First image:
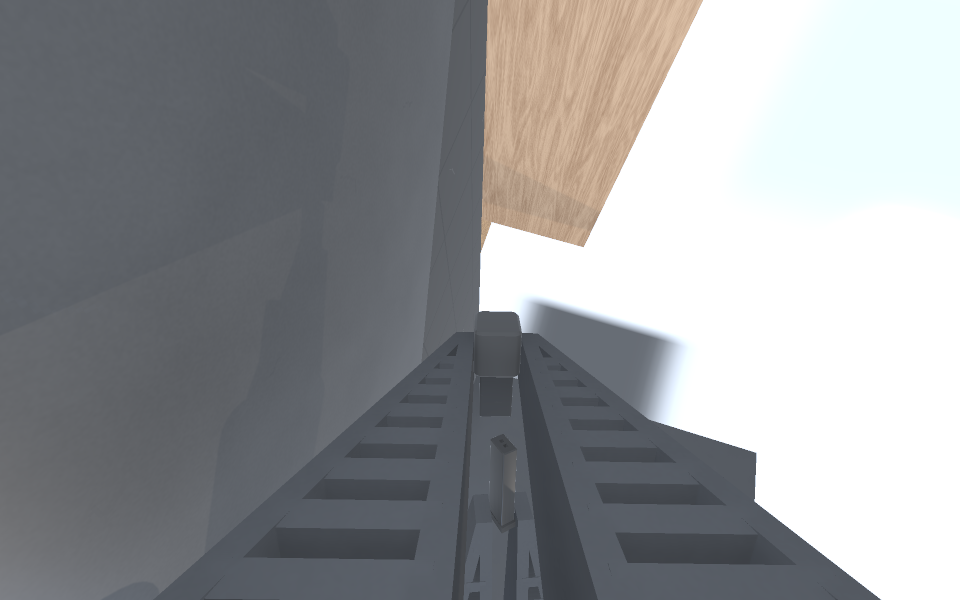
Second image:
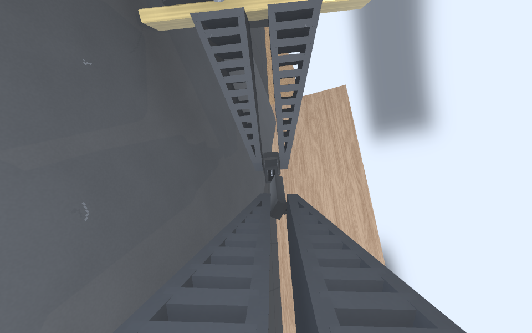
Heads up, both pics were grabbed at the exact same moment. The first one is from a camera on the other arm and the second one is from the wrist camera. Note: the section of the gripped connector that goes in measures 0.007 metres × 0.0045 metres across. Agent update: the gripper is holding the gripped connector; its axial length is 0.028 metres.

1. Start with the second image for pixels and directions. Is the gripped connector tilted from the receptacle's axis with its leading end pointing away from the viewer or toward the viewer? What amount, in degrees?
Toward, 2°
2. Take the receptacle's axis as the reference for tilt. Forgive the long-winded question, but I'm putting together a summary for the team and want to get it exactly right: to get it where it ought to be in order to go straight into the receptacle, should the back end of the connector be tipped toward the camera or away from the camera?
Toward
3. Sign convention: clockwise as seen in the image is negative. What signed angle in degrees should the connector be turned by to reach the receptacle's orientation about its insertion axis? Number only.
30
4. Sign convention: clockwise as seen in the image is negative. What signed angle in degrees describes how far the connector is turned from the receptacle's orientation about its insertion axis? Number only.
-30
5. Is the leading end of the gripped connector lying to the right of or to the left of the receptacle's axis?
Right
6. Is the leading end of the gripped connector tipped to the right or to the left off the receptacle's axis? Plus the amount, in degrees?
Left, 1°
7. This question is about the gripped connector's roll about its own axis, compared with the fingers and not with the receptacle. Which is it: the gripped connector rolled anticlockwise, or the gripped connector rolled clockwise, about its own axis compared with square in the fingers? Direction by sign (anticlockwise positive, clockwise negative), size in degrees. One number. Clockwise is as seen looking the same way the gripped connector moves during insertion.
-24
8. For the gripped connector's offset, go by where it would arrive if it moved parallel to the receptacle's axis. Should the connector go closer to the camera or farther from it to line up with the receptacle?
Farther
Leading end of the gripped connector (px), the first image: (503, 443)
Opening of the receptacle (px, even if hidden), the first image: (494, 405)
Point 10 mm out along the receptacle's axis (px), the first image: (493, 436)
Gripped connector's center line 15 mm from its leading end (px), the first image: (502, 485)
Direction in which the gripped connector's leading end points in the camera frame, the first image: [0.01, -0.92, -0.39]
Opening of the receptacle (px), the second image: (271, 175)
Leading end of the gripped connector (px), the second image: (276, 180)
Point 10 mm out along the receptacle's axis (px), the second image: (271, 182)
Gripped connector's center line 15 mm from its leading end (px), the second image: (277, 194)
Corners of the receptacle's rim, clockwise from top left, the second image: (267, 170), (275, 169), (276, 180), (268, 181)
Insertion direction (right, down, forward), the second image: [0.01, -0.38, 0.92]
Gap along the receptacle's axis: 11 mm
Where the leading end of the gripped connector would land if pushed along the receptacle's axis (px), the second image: (275, 172)
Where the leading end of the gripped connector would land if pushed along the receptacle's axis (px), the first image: (505, 409)
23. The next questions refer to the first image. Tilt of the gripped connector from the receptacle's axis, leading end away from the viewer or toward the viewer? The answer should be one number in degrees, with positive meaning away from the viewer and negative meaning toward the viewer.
-2
